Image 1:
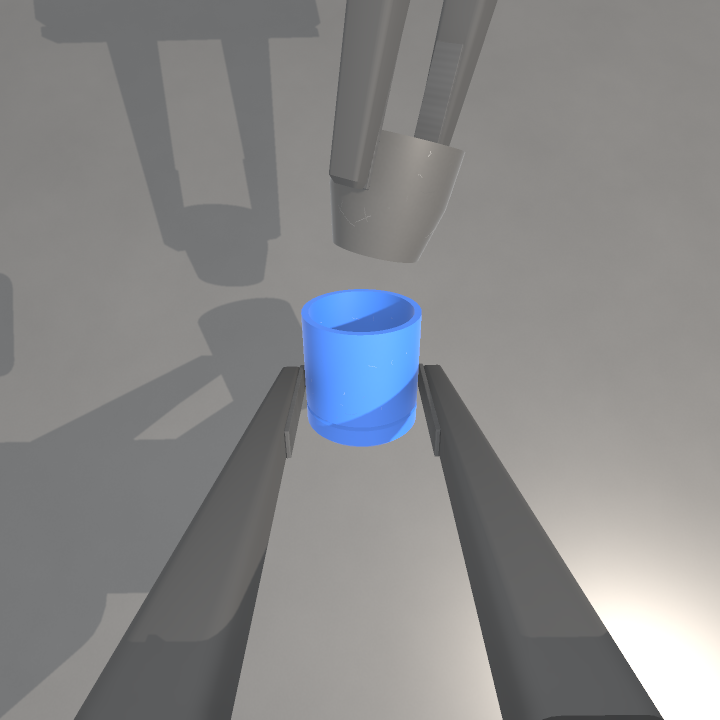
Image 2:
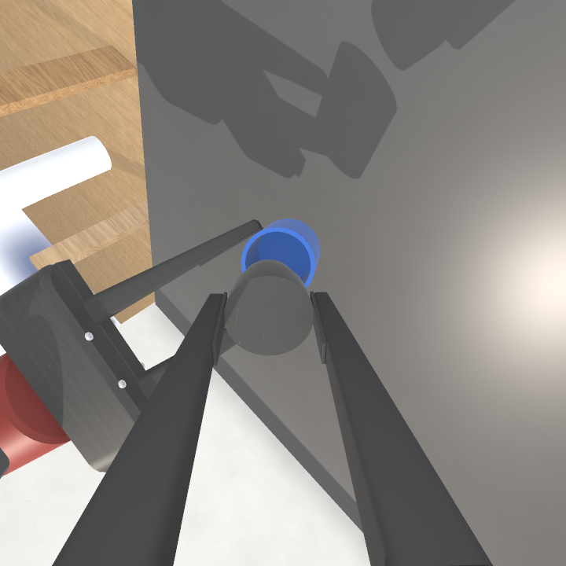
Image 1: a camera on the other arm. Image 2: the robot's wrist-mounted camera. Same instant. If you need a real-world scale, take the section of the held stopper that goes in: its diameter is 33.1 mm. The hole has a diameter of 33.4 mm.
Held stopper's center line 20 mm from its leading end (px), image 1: (391, 178)
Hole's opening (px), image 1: (361, 309)
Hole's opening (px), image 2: (277, 264)

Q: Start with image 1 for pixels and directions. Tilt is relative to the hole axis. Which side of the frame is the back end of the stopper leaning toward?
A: Right

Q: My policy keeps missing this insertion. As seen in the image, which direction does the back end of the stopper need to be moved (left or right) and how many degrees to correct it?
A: Left, 12 degrees
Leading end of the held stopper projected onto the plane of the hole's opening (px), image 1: (374, 313)
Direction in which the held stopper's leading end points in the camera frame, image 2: [-0.04, -0.40, 0.92]
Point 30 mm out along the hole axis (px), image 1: (361, 212)
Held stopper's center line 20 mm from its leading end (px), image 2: (268, 305)

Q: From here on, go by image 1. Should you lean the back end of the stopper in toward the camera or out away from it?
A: toward

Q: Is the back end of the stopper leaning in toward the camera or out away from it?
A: away
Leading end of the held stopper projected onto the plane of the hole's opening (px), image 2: (276, 274)

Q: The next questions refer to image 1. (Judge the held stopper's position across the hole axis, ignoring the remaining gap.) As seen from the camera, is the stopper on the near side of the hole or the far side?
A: near

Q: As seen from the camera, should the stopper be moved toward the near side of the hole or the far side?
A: far

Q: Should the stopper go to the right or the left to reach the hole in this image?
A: The left
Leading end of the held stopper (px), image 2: (268, 285)
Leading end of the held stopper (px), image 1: (375, 250)

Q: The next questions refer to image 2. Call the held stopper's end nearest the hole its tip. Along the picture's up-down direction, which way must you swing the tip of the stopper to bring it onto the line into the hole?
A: Downward

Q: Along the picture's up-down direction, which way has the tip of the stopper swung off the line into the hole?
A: Upward
